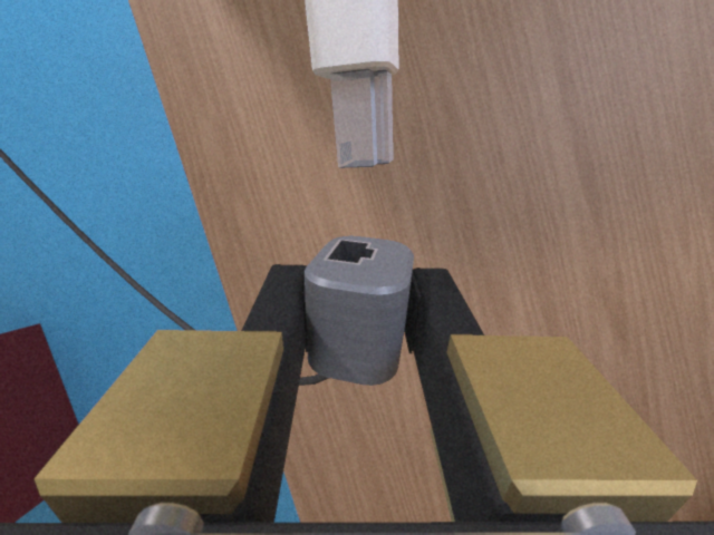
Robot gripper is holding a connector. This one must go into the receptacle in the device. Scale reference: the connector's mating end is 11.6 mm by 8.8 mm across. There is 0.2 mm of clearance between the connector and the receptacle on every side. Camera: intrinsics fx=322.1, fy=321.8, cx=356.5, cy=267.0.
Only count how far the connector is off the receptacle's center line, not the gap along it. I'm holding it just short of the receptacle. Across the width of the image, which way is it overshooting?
To the right.
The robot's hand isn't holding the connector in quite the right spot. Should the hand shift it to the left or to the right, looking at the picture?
It should shift it to the left.
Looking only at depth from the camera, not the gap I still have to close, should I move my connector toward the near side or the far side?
Toward the far side.
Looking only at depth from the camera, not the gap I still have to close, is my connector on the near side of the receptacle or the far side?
It's on the near side.
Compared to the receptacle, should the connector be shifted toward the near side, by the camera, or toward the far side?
Toward the far side, 4.1 mm.
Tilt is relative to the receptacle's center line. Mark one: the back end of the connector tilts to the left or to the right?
left
